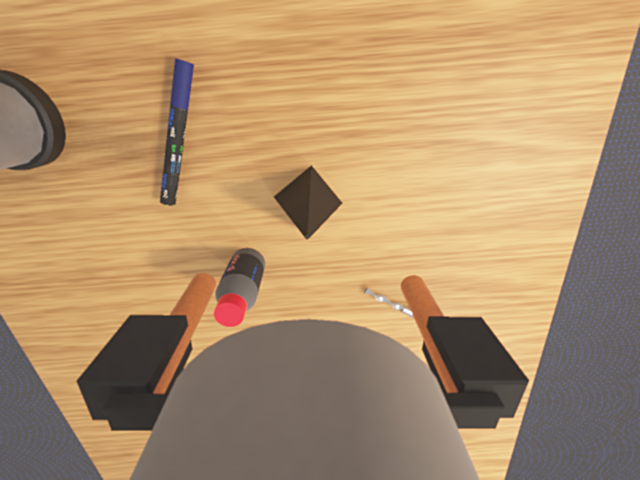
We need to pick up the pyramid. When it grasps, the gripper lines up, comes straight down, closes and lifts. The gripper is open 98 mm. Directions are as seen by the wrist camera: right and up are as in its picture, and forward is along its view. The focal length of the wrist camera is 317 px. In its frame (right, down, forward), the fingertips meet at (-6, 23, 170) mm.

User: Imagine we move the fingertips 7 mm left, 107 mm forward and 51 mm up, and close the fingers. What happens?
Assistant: The fingers miss it, and close on air.

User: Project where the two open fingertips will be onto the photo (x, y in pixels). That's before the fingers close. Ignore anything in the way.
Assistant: (248, 207) and (361, 209)

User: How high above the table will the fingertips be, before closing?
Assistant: 76 mm
